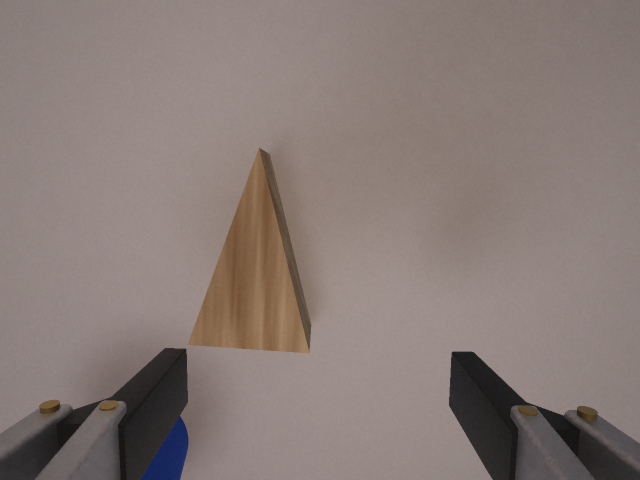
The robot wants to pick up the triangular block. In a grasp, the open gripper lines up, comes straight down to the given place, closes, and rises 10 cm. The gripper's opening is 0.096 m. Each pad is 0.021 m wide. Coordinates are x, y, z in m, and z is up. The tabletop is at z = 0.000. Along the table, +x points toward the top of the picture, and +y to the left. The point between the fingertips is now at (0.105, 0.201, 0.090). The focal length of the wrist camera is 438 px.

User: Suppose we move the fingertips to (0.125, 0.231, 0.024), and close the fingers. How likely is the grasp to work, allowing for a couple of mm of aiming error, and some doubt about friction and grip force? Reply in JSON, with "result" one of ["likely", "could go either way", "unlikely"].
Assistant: {"result": "likely"}

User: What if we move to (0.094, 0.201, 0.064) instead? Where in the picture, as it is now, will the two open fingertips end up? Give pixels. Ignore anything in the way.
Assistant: (206, 374) and (431, 377)

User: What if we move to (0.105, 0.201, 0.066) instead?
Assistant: (205, 350) and (432, 353)

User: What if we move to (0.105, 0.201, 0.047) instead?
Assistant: (215, 335) and (422, 338)

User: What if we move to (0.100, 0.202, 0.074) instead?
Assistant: (198, 369) and (436, 371)
